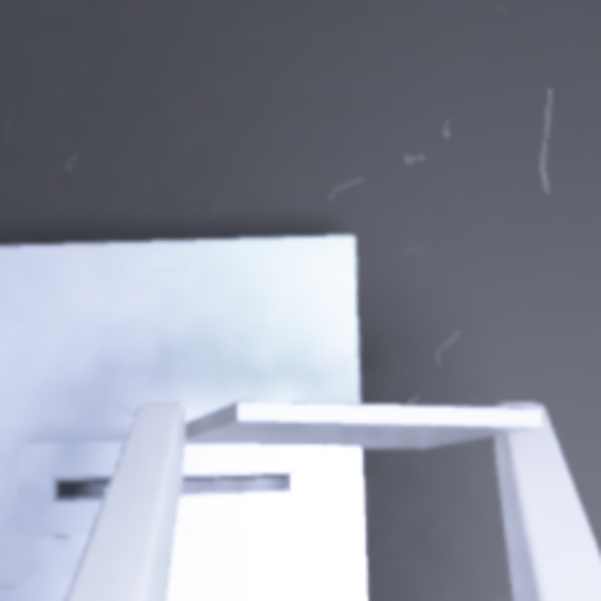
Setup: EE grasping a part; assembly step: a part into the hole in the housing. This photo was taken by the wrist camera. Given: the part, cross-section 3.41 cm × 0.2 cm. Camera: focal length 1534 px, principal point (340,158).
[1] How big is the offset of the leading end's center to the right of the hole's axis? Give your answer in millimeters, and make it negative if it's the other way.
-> 19.3
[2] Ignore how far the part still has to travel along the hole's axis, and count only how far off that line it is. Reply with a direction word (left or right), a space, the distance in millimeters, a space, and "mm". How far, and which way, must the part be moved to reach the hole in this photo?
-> left 19.3 mm
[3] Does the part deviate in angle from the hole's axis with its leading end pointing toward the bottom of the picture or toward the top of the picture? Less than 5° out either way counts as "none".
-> none
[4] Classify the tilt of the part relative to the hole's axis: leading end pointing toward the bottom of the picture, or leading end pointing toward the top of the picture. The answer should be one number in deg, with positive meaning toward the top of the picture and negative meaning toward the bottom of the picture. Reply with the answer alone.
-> 0
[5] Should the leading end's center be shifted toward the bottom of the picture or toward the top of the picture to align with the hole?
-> Down
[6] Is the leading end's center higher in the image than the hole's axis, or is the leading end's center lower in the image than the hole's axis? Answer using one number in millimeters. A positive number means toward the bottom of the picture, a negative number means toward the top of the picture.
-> -5.2
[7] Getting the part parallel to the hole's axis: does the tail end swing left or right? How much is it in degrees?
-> 16° left
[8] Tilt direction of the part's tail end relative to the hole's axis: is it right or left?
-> Right
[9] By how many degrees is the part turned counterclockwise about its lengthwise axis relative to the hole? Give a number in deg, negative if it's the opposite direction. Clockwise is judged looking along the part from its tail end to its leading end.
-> -2
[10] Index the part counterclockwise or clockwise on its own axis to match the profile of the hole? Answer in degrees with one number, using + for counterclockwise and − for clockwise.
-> 2
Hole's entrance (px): (172,485)
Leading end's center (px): (297,439)
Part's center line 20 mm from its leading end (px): (339,428)
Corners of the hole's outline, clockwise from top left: (56,481), (288,473), (288,490), (55,497)
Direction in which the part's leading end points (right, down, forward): [-0.28, 0.23, 0.93]
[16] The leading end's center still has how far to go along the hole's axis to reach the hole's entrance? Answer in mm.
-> Unclear when looking along the axis: probably 14 to 39 mm. A side view would help.
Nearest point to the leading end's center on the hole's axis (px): (149,479)
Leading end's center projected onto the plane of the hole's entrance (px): (302,449)
